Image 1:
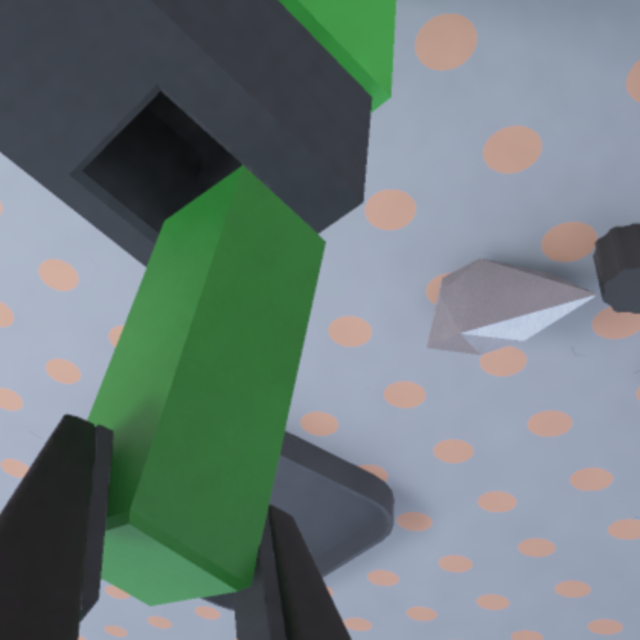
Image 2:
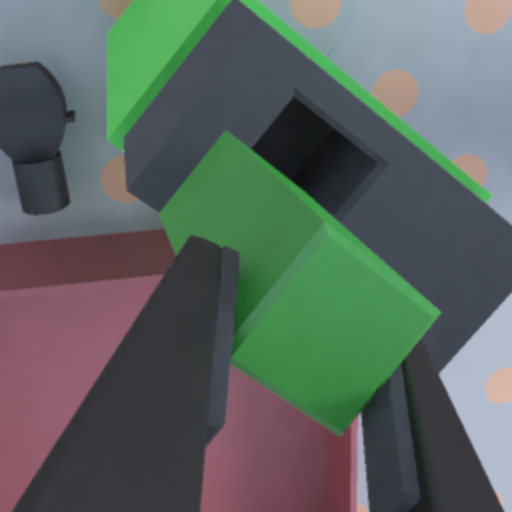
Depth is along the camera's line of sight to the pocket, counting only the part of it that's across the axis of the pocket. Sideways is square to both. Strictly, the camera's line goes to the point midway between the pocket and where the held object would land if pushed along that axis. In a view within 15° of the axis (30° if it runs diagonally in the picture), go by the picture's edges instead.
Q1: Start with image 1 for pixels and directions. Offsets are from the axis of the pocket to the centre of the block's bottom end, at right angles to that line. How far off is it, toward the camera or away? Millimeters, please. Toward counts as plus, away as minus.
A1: +2.8 mm
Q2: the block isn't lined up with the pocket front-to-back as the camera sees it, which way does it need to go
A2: back, away from the camera
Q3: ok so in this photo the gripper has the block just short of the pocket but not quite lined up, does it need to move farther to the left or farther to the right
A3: farther to the left
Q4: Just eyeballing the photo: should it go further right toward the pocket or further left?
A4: It should go further left.
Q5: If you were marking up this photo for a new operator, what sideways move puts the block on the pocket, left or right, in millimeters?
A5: Left, 13.1 mm
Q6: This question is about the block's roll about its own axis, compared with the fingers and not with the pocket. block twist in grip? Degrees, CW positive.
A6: +12°
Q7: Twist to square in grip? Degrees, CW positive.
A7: -12°
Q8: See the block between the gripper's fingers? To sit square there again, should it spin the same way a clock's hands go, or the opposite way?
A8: It should spin the opposite way to a clock's hands, by 12°.
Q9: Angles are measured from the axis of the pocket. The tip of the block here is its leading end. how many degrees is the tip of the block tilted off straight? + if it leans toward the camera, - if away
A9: +6°
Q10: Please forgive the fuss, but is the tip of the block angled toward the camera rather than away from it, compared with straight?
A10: Yes
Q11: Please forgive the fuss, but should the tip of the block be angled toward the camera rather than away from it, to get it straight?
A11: No
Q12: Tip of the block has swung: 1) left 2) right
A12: 2
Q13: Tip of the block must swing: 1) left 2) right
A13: 1
